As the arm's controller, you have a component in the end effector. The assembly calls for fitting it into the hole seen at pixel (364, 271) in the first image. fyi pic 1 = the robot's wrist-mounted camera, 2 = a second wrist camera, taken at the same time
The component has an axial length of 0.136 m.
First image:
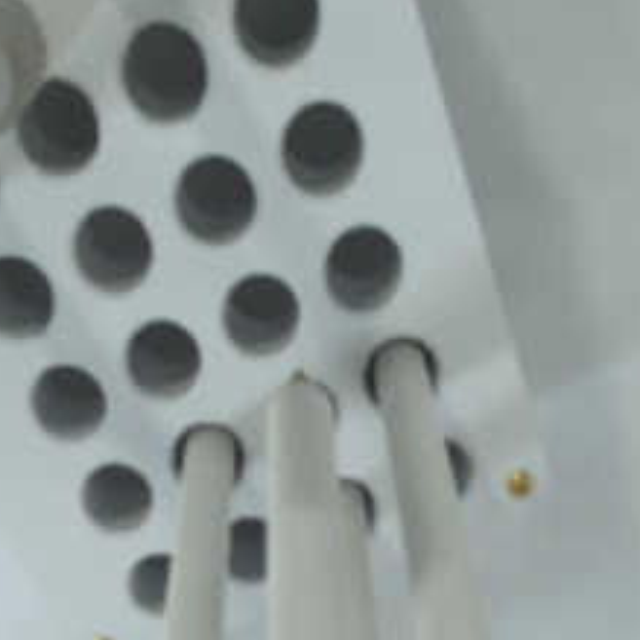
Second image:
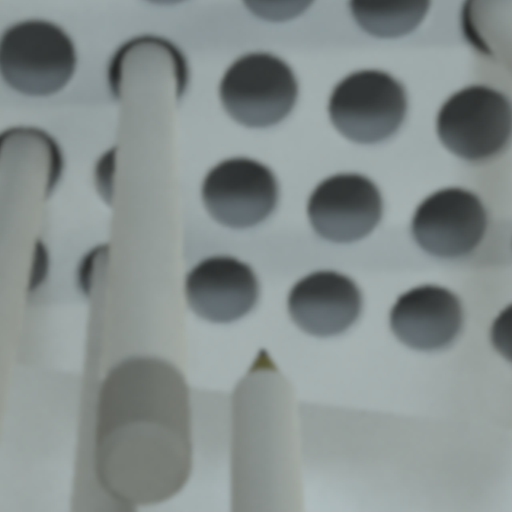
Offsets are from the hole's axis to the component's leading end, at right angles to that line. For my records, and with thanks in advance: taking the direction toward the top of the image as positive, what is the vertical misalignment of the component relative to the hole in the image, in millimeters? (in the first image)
-2.1 mm
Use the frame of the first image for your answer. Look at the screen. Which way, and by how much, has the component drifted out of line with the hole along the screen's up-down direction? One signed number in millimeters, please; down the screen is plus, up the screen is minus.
+2.1 mm
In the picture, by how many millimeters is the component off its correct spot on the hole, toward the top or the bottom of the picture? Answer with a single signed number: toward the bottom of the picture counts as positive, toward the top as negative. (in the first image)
+2.1 mm
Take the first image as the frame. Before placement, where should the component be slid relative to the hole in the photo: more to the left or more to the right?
It should be slid more to the right.
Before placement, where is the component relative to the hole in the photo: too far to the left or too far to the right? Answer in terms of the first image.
It's too far to the left.
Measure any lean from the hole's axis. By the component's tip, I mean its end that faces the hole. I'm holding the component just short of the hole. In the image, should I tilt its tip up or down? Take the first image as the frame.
Down
